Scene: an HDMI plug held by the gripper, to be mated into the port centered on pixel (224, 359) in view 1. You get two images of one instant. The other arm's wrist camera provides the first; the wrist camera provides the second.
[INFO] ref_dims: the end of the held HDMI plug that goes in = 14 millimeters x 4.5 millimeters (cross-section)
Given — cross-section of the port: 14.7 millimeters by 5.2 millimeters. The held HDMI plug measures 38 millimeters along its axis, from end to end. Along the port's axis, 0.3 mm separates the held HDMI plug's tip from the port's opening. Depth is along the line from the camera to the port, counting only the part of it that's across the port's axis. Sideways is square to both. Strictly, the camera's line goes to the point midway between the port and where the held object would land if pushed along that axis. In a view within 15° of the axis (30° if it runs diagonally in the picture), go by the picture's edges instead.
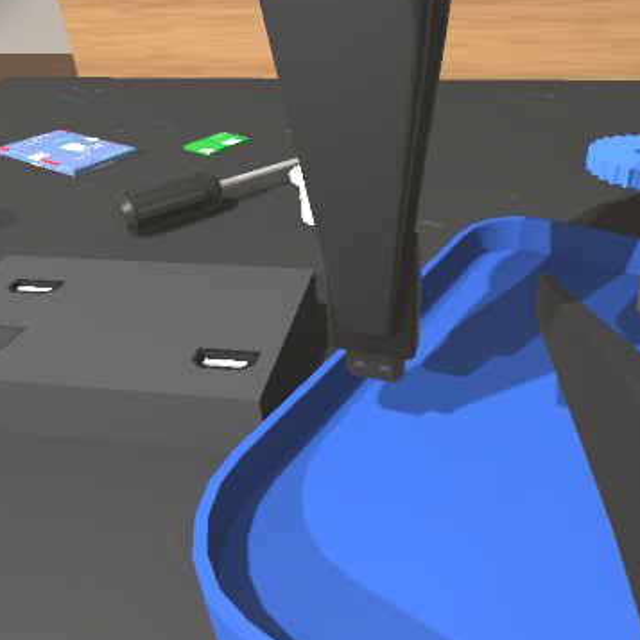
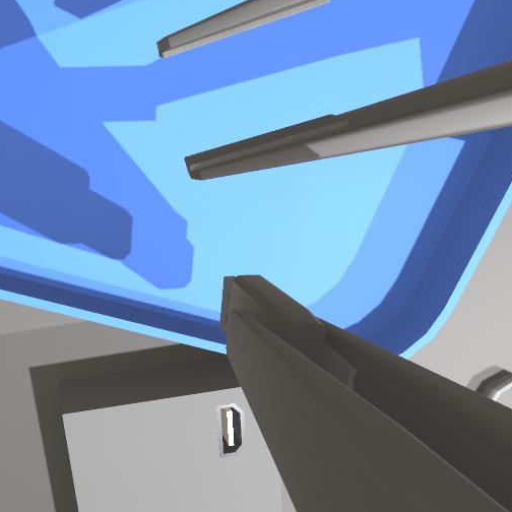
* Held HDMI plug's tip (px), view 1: (374, 373)
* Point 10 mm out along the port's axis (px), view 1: (218, 327)
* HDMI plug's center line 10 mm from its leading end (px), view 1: (374, 341)
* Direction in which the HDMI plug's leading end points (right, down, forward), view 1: [0.02, 0.86, 0.51]
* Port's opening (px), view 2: (231, 430)
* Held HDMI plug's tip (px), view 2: (229, 301)
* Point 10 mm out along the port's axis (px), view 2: (244, 451)
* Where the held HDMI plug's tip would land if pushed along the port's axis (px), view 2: (229, 301)
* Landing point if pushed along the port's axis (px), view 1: (374, 374)
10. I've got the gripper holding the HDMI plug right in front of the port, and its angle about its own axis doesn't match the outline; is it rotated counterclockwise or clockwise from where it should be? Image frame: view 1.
It's rotated 8° clockwise from where it should be.
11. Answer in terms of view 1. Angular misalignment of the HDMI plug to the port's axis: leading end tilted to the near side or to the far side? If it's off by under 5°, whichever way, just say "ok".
ok
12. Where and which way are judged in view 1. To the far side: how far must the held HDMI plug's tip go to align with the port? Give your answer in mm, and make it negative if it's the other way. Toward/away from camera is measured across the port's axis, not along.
+14
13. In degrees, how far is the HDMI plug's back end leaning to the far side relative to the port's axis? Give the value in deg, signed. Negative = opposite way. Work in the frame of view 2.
0
